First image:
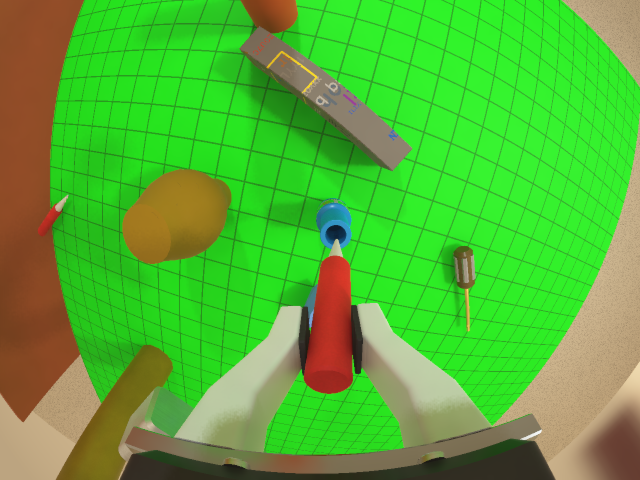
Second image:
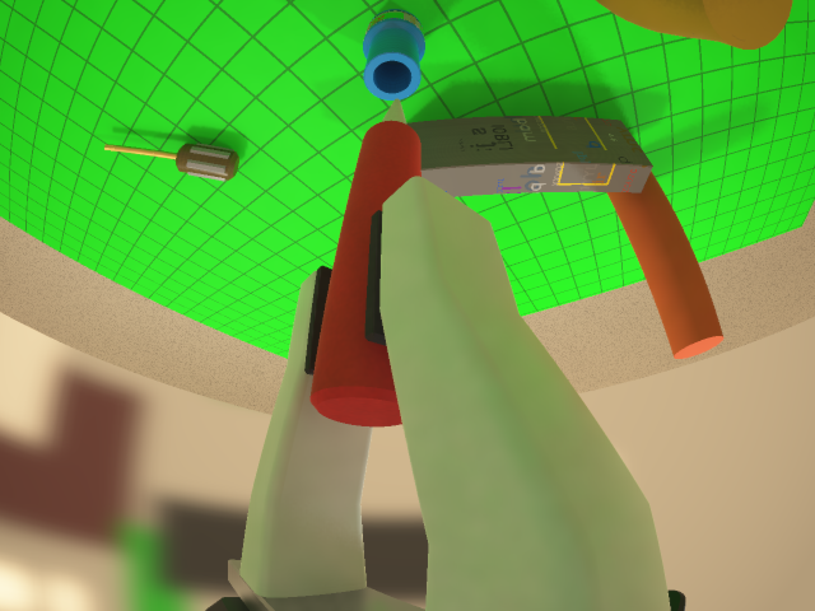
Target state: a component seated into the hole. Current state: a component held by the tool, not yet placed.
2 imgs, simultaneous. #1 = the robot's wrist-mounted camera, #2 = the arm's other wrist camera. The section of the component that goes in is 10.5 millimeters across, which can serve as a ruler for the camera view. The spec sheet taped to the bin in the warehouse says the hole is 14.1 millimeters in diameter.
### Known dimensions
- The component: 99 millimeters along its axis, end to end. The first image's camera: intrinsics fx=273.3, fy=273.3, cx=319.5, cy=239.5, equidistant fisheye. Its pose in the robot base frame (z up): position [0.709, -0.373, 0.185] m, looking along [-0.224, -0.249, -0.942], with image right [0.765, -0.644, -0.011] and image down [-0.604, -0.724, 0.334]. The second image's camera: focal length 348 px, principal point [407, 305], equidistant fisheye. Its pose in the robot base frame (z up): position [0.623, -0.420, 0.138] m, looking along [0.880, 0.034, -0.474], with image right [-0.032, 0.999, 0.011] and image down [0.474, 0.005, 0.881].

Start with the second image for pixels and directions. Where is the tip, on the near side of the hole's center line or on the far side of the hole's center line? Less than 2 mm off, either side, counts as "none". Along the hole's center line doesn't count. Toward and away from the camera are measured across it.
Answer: none
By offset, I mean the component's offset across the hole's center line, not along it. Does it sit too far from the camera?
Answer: Yes.
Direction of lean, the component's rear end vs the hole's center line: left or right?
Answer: left
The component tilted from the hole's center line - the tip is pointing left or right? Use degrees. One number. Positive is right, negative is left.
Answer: 2
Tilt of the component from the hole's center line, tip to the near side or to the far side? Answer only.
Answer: far side
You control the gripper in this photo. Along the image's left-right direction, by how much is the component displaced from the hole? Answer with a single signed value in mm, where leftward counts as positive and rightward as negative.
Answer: -2.0 mm
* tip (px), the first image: [336, 240]
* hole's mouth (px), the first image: [335, 235]
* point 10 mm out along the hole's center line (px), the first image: [336, 240]
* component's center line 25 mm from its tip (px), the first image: [335, 261]
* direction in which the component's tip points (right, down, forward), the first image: [0.08, -0.43, 0.90]
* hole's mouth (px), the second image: [392, 77]
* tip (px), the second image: [397, 101]
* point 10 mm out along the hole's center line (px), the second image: [391, 88]
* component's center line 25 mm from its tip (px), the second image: [392, 134]
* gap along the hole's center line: 17.4 mm
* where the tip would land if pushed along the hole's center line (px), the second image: [397, 80]
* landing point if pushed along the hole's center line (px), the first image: [335, 231]
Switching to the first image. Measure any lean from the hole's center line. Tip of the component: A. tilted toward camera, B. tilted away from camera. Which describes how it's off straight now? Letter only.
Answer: A
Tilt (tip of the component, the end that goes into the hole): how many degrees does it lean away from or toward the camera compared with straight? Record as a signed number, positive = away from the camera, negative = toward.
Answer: -5°
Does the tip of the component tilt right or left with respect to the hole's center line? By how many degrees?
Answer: 5° right
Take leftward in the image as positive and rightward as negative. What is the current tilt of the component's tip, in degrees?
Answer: -5°
